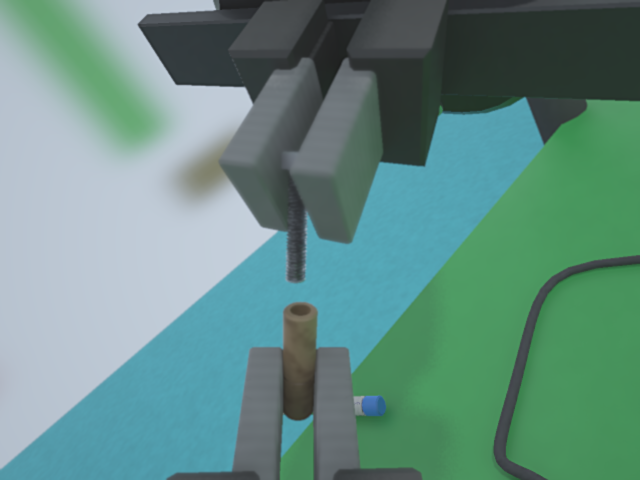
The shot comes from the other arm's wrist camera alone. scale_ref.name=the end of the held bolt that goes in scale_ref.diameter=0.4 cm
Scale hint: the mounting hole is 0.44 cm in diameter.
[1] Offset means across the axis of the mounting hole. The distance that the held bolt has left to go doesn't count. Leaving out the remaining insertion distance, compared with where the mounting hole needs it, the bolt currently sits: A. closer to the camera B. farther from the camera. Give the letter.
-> A
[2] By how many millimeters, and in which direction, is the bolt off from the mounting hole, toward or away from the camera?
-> 0.7 mm toward the camera
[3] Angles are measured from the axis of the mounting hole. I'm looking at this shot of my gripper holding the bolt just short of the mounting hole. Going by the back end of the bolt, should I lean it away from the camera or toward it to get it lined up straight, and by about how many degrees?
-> Toward the camera, 6°
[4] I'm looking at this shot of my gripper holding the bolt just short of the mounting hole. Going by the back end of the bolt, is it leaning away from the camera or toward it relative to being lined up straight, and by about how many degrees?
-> Away from the camera, 6°
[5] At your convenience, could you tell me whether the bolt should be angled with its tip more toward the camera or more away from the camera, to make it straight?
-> Away
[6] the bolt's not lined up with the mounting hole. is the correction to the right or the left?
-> to the right
